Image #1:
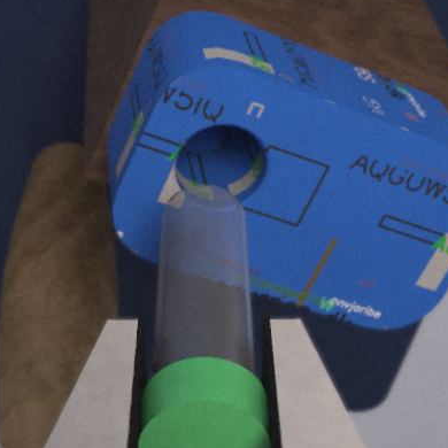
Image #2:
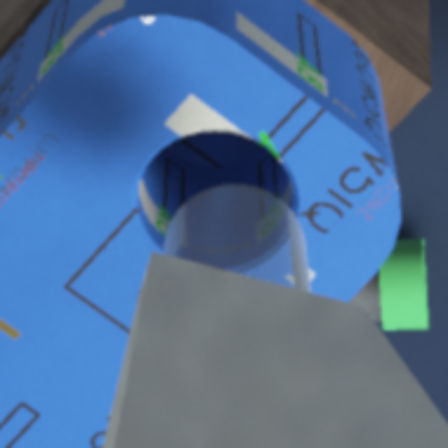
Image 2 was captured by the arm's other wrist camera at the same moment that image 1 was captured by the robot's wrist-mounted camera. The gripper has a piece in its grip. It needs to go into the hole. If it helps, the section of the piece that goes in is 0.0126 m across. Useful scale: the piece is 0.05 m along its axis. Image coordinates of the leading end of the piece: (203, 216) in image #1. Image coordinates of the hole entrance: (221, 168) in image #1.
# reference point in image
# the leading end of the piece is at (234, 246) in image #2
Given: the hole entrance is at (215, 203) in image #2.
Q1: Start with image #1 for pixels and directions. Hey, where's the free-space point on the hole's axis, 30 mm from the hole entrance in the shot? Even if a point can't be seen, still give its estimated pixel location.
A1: (249, 268)
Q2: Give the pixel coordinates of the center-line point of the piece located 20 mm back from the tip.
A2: (203, 295)
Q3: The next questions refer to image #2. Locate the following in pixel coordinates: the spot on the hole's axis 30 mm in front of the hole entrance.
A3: (214, 381)
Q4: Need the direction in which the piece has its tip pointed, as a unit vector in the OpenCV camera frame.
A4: [0.01, -0.22, 0.97]
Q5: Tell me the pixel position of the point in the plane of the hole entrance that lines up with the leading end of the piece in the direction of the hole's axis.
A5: (233, 162)
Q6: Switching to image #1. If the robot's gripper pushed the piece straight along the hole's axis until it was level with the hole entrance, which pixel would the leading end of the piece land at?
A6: (192, 167)
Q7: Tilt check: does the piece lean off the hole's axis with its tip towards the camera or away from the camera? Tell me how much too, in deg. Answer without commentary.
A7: 0°
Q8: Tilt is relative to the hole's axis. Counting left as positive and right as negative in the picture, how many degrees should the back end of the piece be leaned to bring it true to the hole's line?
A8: -7°
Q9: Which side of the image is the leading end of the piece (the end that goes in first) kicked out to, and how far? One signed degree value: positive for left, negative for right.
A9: -7°
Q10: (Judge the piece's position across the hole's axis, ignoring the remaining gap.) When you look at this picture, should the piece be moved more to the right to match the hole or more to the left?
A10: right
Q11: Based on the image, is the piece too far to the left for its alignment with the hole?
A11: Yes
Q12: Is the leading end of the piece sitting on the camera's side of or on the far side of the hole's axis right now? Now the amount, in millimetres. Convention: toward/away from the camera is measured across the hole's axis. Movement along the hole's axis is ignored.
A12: 1.5 mm to the camera's side
